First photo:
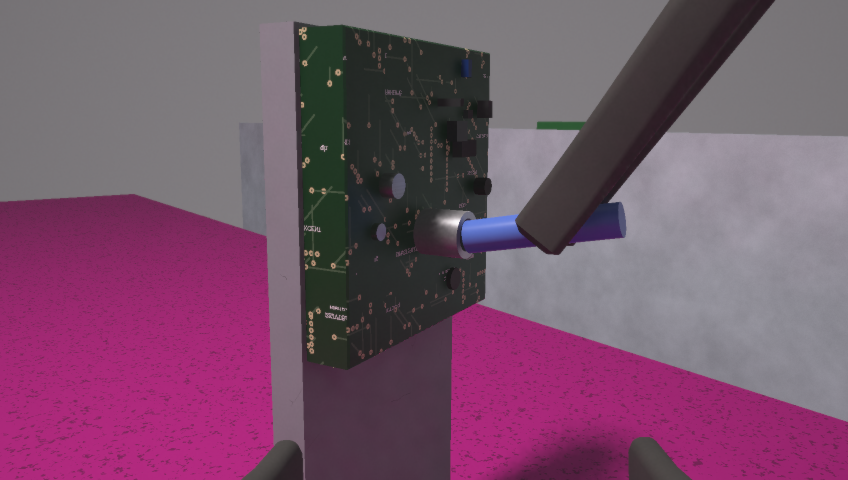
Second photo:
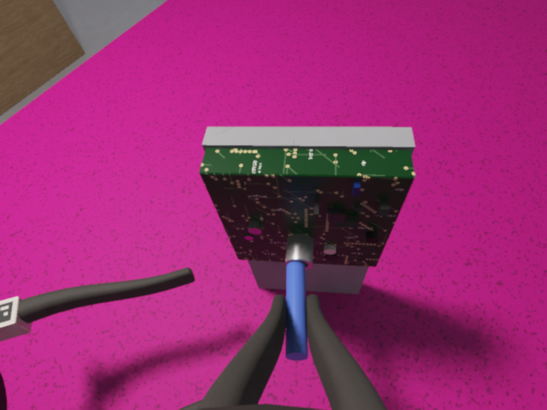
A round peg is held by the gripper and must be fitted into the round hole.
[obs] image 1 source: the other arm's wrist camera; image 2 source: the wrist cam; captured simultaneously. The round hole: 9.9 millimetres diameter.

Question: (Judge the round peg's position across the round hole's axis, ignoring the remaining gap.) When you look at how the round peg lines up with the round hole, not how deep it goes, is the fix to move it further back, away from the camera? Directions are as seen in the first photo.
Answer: Yes
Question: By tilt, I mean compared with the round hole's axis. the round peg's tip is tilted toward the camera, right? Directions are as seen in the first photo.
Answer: yes
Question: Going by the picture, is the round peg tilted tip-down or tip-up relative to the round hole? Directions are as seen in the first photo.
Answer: tip-down
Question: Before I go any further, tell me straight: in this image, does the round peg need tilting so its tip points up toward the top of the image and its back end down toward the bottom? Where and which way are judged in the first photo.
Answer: Yes
